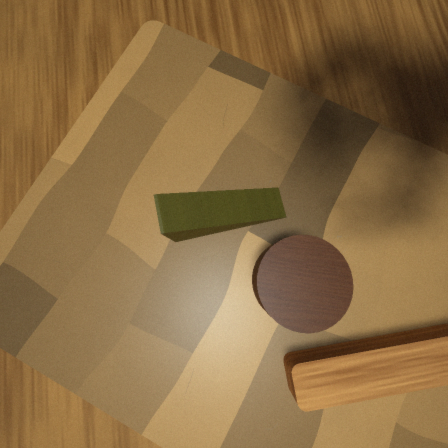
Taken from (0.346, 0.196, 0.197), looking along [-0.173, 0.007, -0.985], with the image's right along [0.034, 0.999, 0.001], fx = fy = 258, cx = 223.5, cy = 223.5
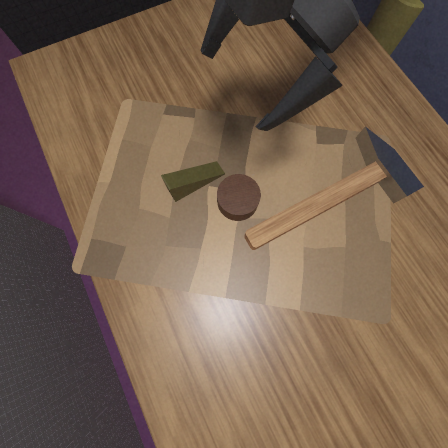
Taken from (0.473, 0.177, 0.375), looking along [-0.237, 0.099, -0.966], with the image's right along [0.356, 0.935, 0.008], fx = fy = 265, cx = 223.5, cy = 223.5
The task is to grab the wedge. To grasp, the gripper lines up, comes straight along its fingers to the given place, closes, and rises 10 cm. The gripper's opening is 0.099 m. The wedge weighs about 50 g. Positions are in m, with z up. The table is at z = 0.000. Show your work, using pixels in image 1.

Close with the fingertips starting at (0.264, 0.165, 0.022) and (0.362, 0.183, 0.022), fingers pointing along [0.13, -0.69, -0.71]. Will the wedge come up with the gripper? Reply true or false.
Open fingertips: (177, 157) and (205, 294)
Their height above the table: 0.022 m
Way in: clear.
The fingers overlap it by 0.020 m from their tips.
Width at the pads: 0.023 m
Once gripped, the pads press on it head-on.
Weight: about 50 g
Center of mass: (210, 214)
The pads can hold that.
Answer: true
